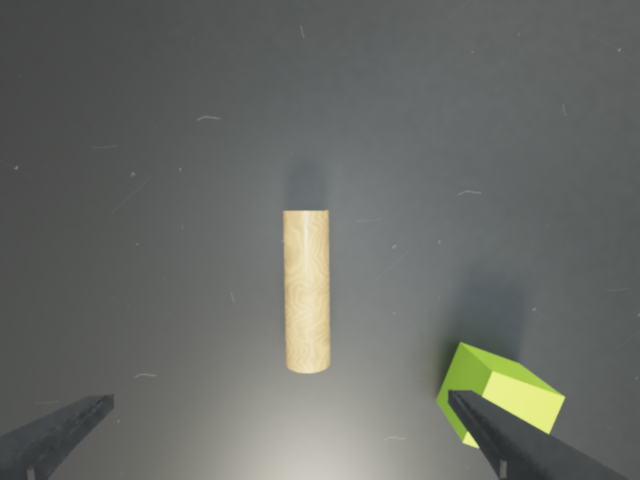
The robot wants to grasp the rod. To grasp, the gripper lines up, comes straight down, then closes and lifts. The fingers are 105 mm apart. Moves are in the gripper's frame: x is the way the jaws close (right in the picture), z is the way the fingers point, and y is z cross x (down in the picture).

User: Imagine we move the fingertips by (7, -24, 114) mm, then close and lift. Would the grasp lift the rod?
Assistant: Yes.
